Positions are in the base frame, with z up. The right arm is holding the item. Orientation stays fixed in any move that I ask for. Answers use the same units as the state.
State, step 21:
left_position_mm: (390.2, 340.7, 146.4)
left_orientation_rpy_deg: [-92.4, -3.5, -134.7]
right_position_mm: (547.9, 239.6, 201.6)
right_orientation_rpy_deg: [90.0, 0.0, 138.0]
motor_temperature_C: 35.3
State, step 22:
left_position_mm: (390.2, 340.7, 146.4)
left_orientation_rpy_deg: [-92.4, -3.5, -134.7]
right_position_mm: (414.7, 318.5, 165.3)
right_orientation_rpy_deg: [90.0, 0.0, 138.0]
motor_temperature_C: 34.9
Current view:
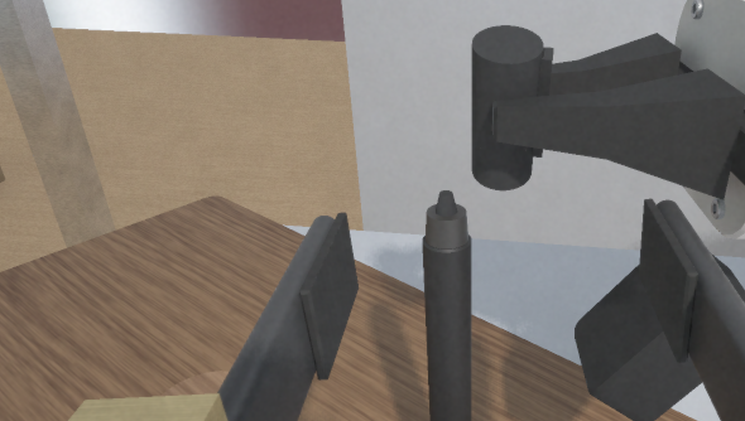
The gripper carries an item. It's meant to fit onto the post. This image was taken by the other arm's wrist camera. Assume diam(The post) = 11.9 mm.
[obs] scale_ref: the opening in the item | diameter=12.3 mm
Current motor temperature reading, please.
34.9 C

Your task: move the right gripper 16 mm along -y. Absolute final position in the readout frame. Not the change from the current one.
(414.7, 302.5, 165.3)

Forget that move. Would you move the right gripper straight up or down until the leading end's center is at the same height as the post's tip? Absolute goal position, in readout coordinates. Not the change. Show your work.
Now at (414.7, 318.5, 165.3)
Move by (0.0, 0.0, -6.2)
x: 414.7 + 0.0 = 414.7
y: 318.5 + 0.0 = 318.5
z: 165.3 - 6.2 = 159.1
So: (414.7, 318.5, 159.1)
